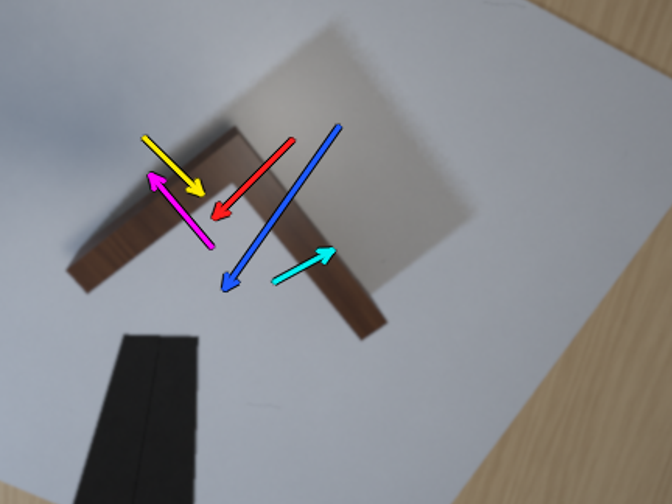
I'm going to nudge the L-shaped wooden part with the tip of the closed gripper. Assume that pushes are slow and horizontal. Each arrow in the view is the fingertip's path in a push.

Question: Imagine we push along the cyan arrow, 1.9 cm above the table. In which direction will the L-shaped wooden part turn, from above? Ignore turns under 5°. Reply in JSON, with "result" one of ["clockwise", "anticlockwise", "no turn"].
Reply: {"result": "anticlockwise"}
